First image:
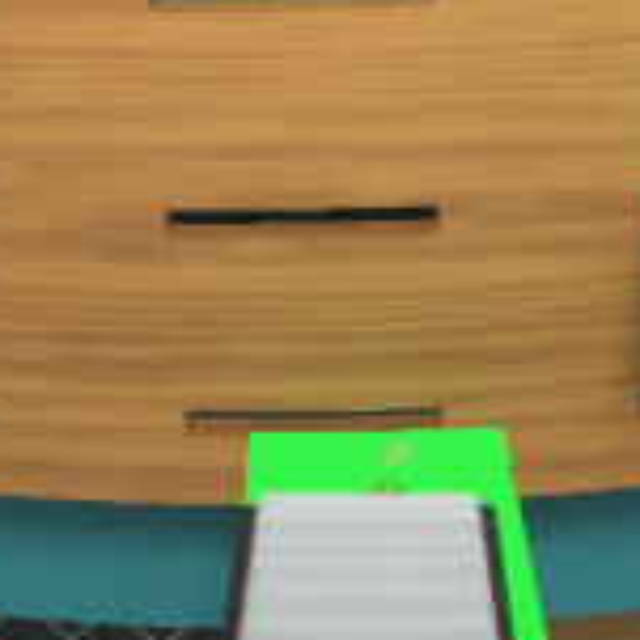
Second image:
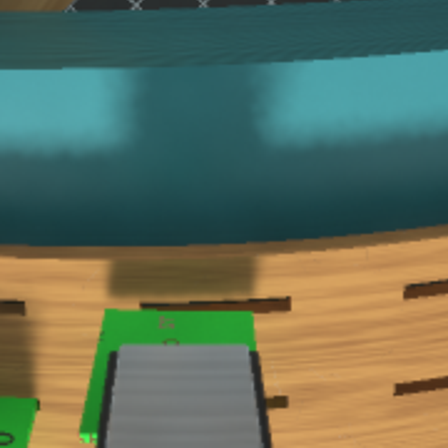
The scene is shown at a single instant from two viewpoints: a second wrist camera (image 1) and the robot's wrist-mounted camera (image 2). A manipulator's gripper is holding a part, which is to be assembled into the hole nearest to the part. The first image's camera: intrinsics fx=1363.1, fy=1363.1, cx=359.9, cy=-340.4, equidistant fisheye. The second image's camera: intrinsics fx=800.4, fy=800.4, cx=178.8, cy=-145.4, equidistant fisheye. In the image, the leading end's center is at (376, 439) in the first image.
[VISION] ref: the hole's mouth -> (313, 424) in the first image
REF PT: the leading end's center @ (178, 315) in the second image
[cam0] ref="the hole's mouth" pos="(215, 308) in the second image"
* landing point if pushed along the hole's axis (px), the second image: (178, 307)
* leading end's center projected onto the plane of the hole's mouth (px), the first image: (376, 426)
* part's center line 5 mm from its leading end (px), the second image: (177, 332)
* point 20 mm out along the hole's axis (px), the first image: (305, 547)
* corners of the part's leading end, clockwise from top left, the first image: (250, 430), (502, 426), (501, 443), (251, 447)
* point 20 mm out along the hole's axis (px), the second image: (220, 380)
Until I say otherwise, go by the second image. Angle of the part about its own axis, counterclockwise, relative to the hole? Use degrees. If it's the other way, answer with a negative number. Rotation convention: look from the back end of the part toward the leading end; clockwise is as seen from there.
-2
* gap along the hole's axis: 2.3 mm
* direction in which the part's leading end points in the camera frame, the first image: [-0.02, -0.04, 1.00]
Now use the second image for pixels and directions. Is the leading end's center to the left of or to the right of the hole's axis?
left
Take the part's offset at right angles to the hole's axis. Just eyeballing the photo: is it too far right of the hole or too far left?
It's too far left.
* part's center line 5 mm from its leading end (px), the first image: (378, 468)
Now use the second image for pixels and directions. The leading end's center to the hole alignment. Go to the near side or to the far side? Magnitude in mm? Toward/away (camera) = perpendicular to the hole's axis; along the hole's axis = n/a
far side, 0.4 mm
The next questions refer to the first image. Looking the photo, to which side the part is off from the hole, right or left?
Right
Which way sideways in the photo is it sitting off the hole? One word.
right
